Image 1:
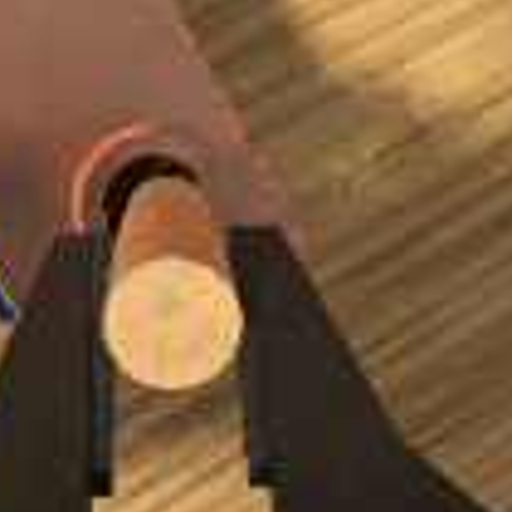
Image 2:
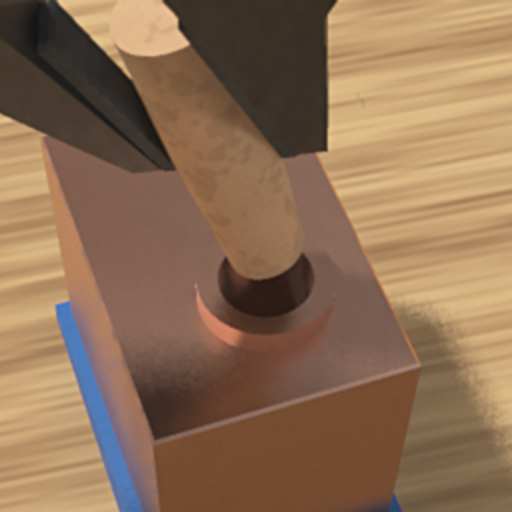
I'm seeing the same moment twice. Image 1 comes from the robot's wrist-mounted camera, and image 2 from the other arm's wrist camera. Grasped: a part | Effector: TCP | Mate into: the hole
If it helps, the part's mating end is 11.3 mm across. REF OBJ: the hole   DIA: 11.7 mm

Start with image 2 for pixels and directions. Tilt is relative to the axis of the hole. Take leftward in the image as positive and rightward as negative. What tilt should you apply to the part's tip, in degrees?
16.6°
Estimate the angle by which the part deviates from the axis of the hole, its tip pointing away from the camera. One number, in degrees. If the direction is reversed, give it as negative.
-0.9
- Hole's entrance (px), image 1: (153, 204)
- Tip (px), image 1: (167, 216)
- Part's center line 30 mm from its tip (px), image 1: (172, 306)
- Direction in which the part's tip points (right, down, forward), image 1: [-0.12, -0.33, 0.94]
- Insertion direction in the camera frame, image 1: [-0.40, -0.28, 0.87]
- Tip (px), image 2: (266, 247)
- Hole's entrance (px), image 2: (265, 277)
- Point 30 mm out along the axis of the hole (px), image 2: (272, 85)
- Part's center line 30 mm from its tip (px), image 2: (184, 47)
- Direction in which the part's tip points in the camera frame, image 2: [0.31, 0.44, 0.84]
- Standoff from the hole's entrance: 5.5 mm
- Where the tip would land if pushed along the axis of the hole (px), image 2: (265, 277)
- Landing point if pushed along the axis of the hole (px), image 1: (152, 204)
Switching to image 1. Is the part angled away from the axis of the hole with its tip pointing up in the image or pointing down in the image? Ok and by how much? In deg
Up, 1.2°
